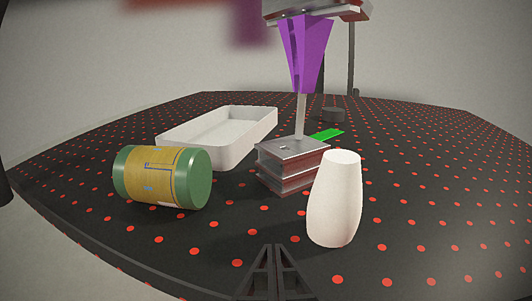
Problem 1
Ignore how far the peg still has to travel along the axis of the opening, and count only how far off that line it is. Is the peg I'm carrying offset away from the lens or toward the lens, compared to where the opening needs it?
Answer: It's offset away from the lens.

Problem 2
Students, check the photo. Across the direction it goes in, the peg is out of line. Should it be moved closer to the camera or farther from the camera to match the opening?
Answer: Closer

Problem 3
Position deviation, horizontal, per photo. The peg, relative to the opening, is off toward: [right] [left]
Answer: Right

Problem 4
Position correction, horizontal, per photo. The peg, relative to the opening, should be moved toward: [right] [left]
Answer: Left

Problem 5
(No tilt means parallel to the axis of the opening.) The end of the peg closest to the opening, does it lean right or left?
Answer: It leans left.

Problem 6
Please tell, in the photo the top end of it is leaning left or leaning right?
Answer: right
